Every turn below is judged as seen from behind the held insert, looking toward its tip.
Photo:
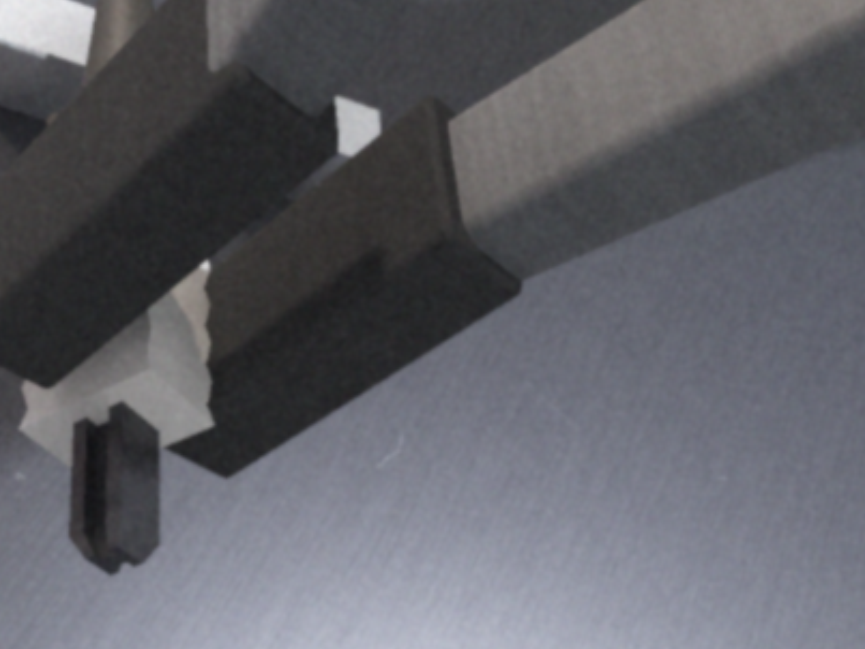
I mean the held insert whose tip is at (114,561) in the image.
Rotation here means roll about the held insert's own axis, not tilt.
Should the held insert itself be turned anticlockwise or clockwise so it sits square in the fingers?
clockwise

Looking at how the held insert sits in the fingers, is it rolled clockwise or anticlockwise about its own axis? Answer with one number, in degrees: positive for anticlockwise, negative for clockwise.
14
